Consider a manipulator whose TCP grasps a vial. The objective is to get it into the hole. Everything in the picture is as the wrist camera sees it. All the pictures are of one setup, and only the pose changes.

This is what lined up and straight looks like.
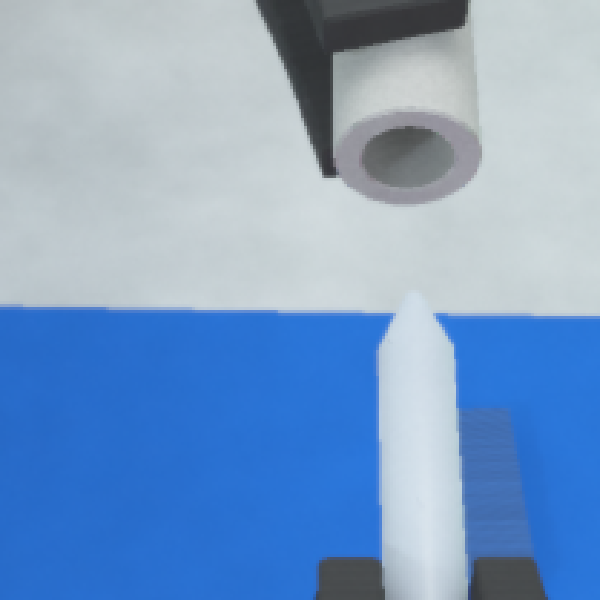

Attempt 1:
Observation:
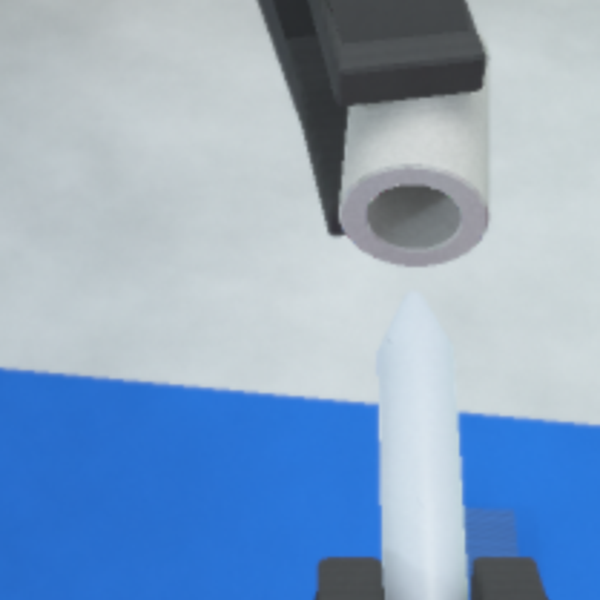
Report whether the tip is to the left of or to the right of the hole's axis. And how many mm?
0.5 mm right
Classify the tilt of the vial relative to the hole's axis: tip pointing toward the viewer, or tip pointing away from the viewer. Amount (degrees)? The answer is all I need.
4° toward

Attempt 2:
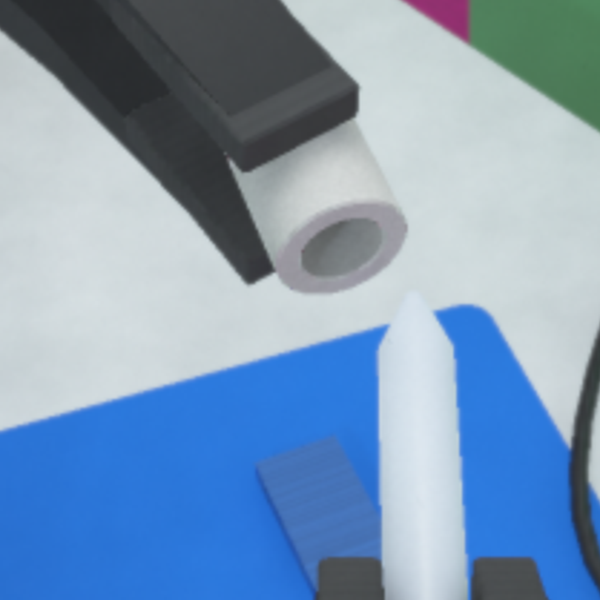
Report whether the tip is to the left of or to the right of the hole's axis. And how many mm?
5.4 mm right

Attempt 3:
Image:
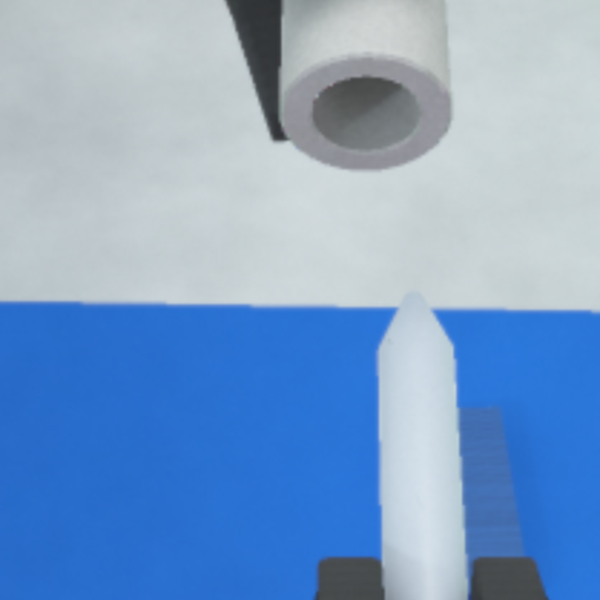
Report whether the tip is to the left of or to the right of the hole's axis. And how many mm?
4.7 mm right
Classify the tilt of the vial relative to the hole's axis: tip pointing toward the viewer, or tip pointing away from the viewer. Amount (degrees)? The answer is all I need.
0°

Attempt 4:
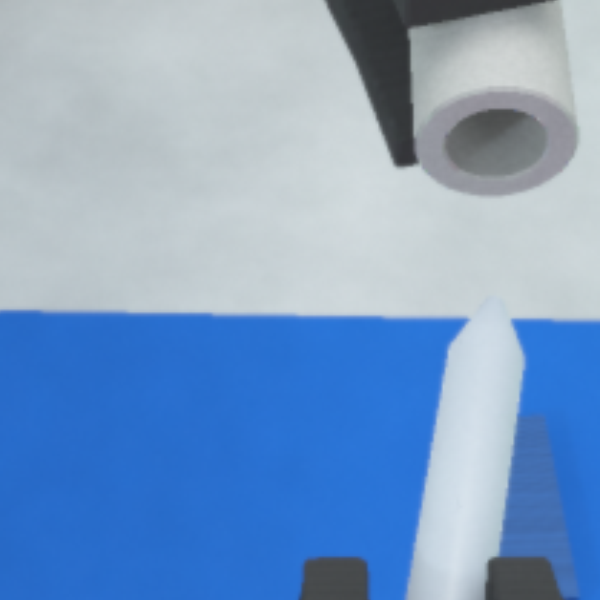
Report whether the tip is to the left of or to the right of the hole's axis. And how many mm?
1.7 mm left

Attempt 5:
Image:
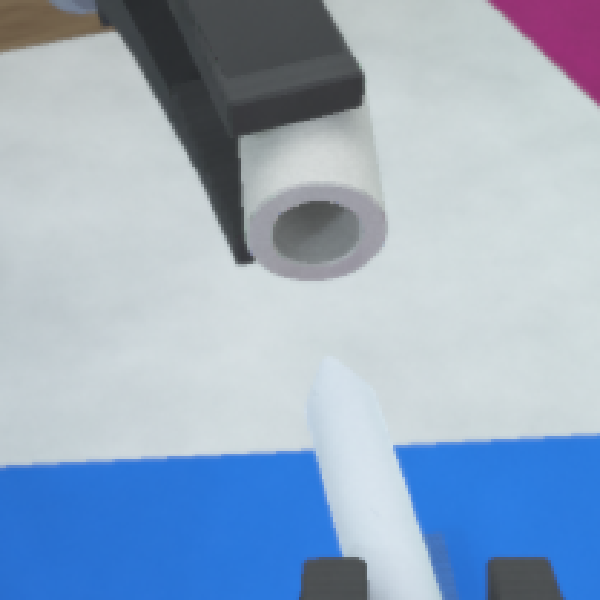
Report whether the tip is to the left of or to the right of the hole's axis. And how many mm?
0.2 mm left
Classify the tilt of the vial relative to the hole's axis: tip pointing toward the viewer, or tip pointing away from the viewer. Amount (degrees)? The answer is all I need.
9° away

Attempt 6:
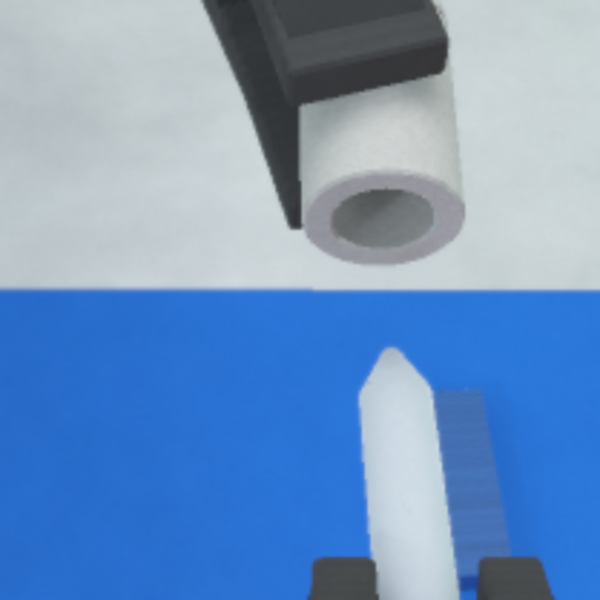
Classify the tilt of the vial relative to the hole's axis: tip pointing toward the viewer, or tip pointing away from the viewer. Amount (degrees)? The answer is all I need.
17° away

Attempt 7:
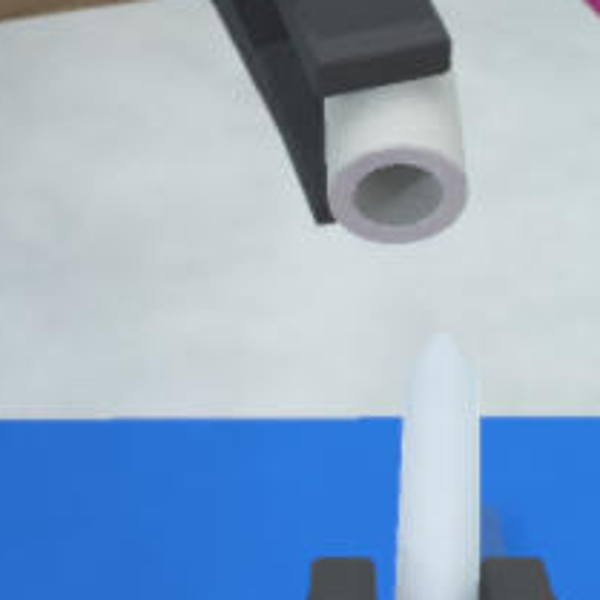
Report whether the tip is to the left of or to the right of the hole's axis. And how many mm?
4.0 mm right
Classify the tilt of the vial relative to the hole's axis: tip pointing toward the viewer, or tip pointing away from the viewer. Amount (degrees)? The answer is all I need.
6° away
